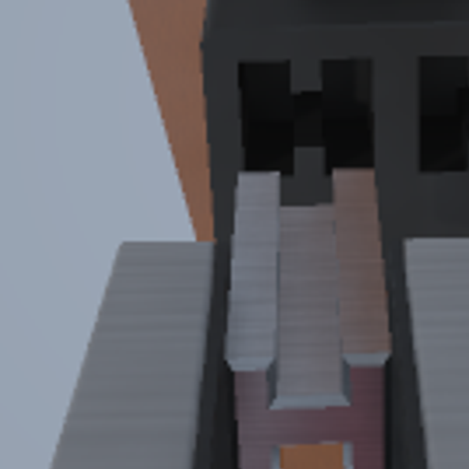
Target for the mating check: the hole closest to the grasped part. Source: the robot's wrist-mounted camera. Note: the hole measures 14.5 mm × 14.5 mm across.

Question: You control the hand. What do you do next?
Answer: It's lined up and straight, so push it straight in.

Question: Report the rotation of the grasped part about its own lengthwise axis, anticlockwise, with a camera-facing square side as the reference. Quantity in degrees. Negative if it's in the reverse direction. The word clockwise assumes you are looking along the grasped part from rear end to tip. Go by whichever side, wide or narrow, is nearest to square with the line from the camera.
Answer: 1

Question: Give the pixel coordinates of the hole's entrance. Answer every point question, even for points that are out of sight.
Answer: [307, 119]

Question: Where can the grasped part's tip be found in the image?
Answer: [308, 224]

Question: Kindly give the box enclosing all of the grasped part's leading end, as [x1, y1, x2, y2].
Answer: [246, 172, 367, 274]

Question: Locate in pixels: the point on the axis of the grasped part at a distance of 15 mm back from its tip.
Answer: [309, 318]

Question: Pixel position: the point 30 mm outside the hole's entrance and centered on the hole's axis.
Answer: [308, 278]

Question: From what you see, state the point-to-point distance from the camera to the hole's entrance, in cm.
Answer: 15.1 cm

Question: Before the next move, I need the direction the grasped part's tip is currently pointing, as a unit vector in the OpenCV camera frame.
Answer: [-0.05, -0.46, 0.88]

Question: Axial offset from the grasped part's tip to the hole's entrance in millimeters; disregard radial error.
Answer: 20.1 mm

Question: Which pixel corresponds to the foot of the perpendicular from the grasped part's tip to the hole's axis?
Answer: [308, 219]

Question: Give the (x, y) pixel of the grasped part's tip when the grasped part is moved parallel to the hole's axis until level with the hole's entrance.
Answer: [307, 124]

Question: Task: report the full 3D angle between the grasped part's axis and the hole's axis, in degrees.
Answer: 0
